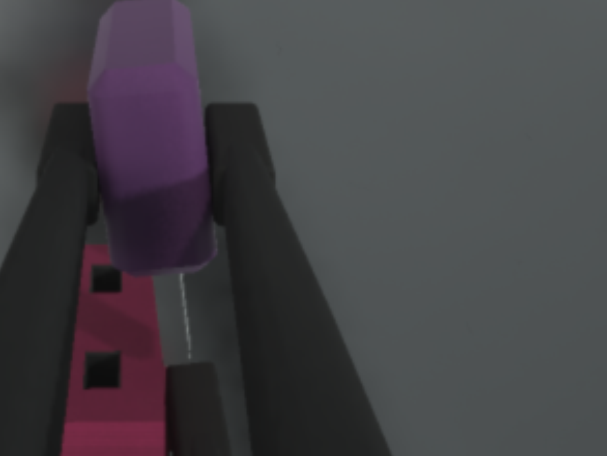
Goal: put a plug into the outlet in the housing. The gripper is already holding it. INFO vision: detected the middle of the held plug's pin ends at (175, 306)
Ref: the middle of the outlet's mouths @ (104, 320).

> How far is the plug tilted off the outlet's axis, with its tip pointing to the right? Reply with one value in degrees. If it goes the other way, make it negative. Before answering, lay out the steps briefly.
Tip at (175, 306)
30 mm back along its center line: (154, 135)
If it were straight, that would be at (175, 135)
The difference has a component of 20.9 px to the left
At about 6.38 px/mm, that's 20.9 / 6.38 = 3.3 mm
Its rear end leans asin(3.3 / 30) = 6° that way, so its tip points to the right
So: +6
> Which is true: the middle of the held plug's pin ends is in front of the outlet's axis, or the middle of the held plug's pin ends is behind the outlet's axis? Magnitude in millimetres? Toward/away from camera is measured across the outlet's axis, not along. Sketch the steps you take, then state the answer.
Tip at (175, 306), outlet at (104, 320)
Gap along the axis ≈ 1.8 mm
Pushed straight in, it lands at (175, 316)
Its miss has a component of 4.2 px away from the viewer
Scale that way ≈ 4.09 px/mm
Offset = 4.2 / 4.09 = 1.0 mm
So: Behind, 1.0 mm
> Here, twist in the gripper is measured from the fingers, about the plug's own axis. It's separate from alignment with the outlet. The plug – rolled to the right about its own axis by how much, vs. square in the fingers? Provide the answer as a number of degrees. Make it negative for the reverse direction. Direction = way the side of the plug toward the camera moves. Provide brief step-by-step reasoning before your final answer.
Across its tip, its midline runs from (163, 307) to (187, 305)
Square in the fingers, that would run from (163, 307) to (187, 305)
So it's rolled about 0°
So: 0
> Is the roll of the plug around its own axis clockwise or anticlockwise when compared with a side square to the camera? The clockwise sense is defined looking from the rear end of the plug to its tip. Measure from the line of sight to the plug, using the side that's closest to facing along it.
Clockwise
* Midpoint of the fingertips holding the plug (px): (155, 128)
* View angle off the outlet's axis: 53°
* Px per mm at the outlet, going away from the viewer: 4.1
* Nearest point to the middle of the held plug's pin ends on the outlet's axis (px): (104, 310)
